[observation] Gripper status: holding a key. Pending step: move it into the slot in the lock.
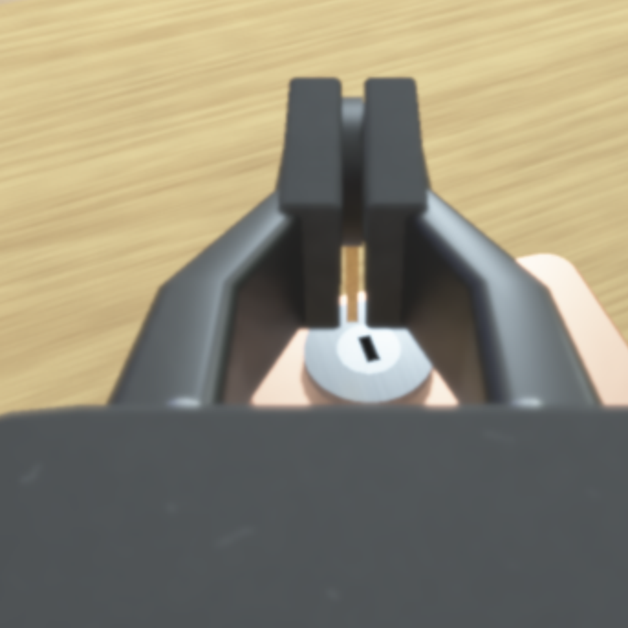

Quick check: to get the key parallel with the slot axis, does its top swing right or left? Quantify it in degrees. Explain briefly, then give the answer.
Lower end at (352, 319)
30 mm back along its center line: (352, 204)
If it were straight, that would be at (352, 204)
The difference has a component of 0.0 px right
At about 5.65 px/mm, that's 0.0 / 5.65 = 0.0 mm
Its top leans asin(0.0 / 30) = 0° that way
Final answer: 0°
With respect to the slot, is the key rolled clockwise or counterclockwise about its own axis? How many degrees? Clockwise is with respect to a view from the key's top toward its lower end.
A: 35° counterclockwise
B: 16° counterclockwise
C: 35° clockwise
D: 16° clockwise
D
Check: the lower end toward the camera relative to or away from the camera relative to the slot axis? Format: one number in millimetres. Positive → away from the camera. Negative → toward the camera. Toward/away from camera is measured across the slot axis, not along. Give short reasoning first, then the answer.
Lower end at (352, 319), slot at (368, 348)
Gap along the axis ≈ 9.4 mm
Pushed straight in, it lands at (351, 351)
Its miss has a component of 2.9 px toward the camera
Scale that way ≈ 3.8 px/mm
Offset = 2.9 / 3.8 = 0.8 mm
Final answer: -0.8
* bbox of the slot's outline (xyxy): [356, 333, 381, 363]
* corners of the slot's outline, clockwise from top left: (356, 336), (370, 333), (381, 360), (366, 363)
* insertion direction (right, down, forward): [0.00, 0.78, 0.63]
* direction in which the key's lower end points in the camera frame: [0.00, 0.78, 0.63]
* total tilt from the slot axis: 0°
